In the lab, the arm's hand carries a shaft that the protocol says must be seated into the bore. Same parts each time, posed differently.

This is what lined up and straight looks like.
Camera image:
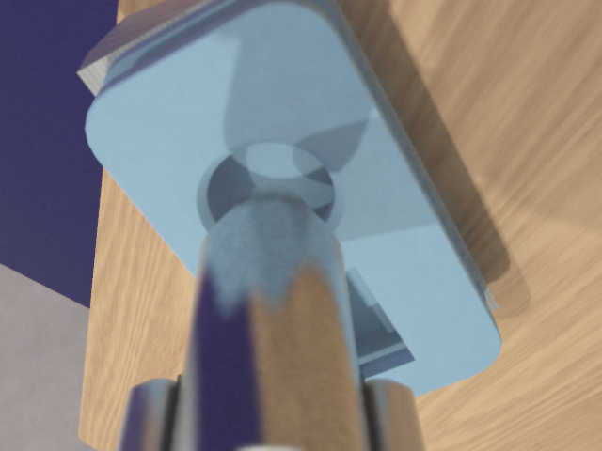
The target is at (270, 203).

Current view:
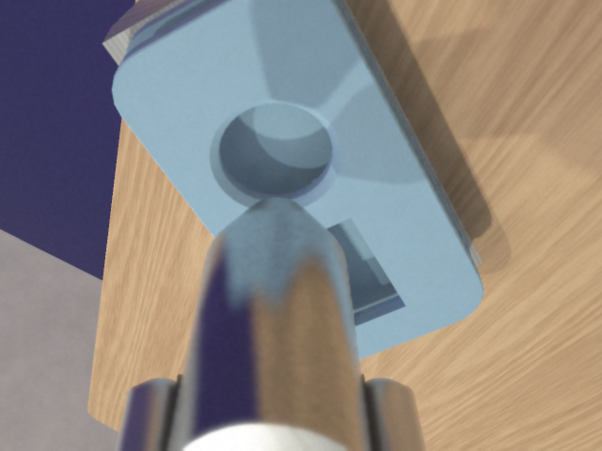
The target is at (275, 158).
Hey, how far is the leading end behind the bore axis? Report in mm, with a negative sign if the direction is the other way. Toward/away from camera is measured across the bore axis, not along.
2.3
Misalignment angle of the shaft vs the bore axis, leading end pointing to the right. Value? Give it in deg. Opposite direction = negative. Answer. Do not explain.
1
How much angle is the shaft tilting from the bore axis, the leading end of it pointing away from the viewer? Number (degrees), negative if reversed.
5

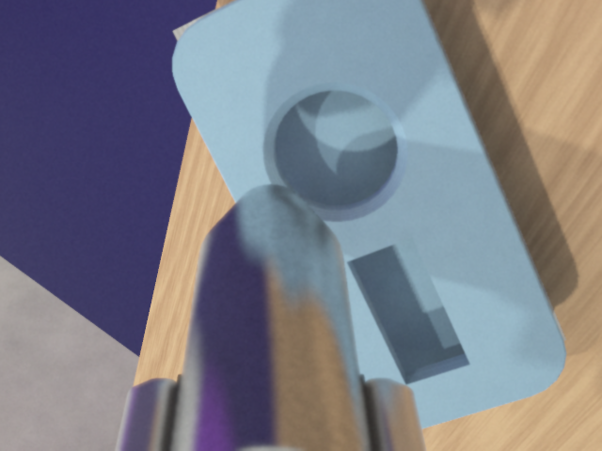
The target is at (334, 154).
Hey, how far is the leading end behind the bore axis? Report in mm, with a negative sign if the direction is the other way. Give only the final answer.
12.6
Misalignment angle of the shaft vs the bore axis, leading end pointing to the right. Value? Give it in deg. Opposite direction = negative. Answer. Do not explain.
-13
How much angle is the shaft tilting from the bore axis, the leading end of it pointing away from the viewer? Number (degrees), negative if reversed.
-12

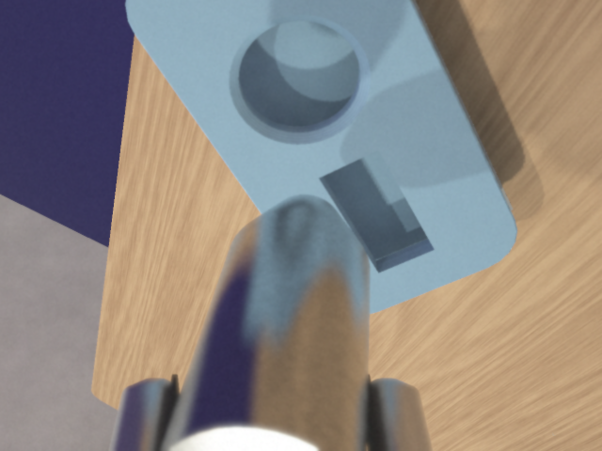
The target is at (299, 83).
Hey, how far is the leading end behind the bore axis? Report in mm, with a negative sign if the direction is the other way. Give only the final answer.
20.6
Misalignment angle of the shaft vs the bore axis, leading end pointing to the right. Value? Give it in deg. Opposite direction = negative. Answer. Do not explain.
8
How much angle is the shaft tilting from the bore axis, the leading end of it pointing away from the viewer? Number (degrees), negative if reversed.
4

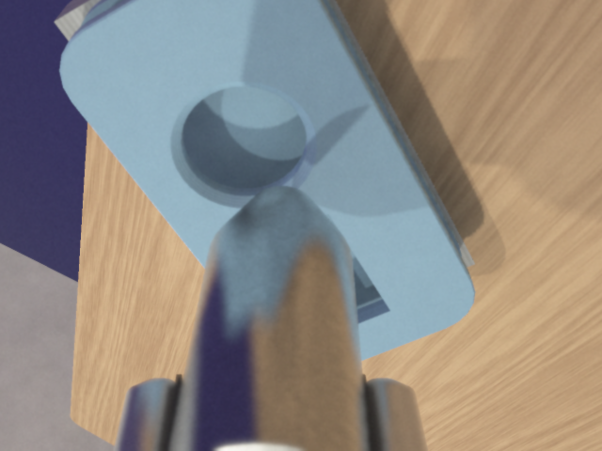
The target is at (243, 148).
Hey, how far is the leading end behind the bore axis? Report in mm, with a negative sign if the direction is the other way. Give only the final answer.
8.7
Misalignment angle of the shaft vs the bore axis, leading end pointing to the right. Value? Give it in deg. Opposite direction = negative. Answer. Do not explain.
3
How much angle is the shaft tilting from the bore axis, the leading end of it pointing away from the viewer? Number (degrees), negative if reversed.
0

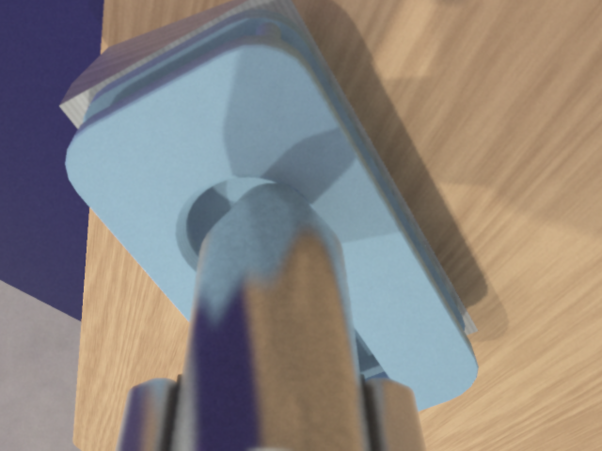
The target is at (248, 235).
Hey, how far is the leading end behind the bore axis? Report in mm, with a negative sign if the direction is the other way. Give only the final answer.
-7.9
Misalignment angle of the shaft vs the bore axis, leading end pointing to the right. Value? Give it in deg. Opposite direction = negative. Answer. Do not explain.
0
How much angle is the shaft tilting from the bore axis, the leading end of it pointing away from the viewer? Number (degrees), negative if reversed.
0

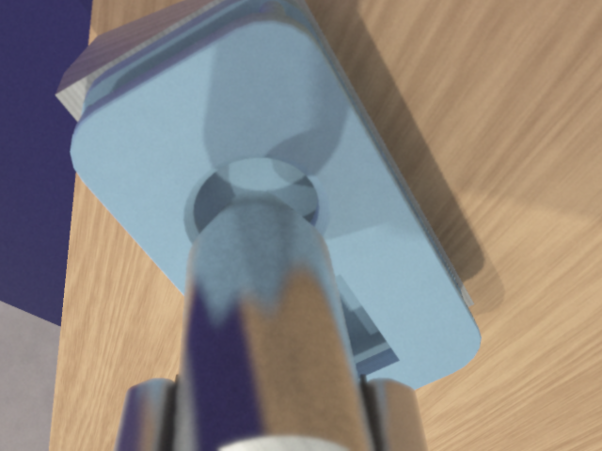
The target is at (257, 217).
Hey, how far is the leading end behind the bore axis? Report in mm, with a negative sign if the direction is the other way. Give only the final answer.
-2.0
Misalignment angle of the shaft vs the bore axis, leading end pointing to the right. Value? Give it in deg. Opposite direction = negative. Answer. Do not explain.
1
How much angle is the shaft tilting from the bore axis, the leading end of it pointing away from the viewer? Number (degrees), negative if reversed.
2

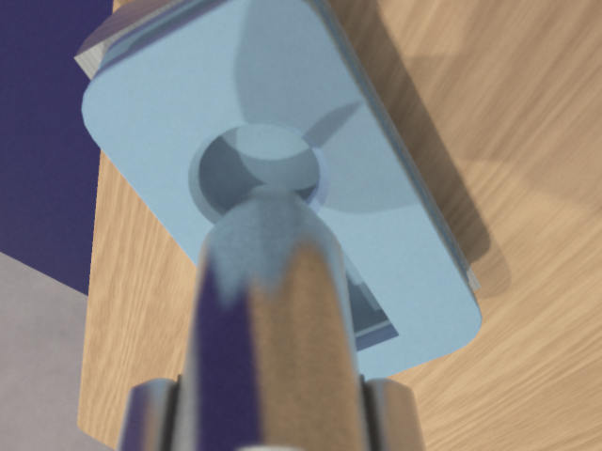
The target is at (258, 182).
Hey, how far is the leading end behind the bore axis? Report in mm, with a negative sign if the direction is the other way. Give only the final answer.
-0.1
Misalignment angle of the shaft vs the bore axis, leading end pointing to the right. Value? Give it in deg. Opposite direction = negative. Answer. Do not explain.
0
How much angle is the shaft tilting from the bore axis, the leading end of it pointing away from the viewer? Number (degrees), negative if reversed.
0
